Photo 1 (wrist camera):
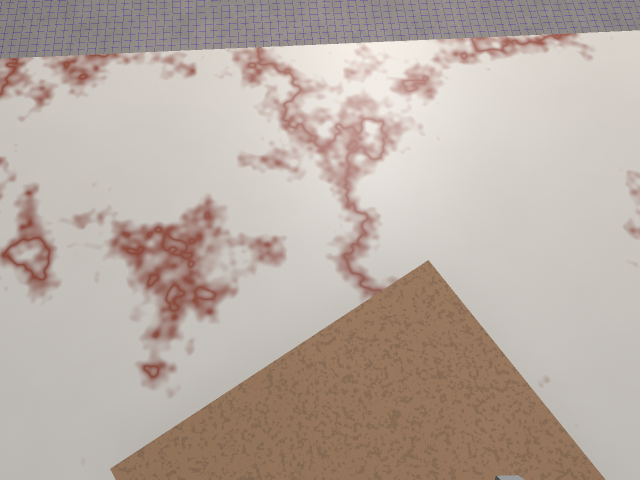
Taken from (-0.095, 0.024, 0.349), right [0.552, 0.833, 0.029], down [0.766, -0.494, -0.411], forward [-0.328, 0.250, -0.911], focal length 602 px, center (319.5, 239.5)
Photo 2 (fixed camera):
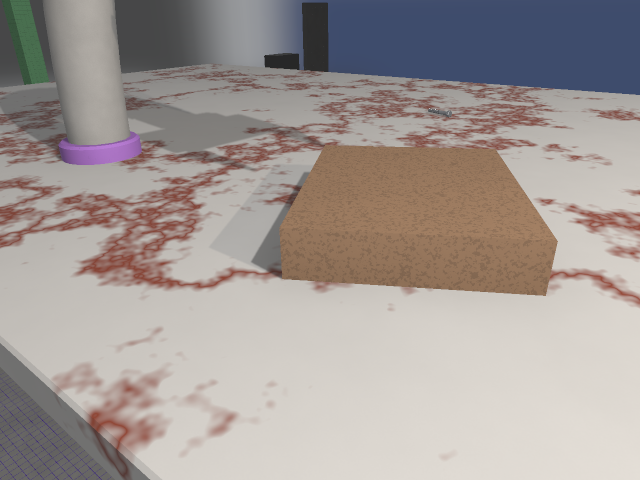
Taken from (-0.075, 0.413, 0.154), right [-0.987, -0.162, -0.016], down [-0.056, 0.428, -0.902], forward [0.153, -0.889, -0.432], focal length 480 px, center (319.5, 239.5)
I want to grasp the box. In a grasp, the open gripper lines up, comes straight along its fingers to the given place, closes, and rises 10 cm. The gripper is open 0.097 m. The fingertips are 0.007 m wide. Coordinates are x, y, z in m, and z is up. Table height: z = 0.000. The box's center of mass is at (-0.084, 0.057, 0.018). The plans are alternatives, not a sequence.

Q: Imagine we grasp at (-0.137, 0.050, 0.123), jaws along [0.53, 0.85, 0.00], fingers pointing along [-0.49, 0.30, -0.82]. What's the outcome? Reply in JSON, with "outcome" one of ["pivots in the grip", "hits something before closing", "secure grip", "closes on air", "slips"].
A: {"outcome": "closes on air"}

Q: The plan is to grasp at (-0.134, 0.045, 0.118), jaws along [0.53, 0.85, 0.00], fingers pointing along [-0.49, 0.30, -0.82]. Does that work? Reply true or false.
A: false
